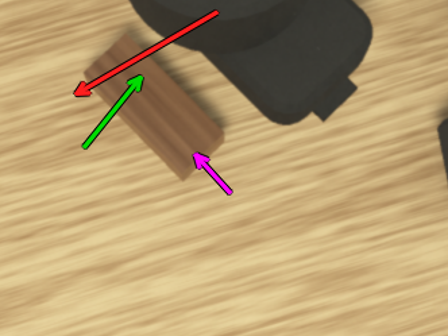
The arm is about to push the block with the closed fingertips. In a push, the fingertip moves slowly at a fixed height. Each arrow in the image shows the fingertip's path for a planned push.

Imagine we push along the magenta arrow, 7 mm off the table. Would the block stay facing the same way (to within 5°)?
Yes.
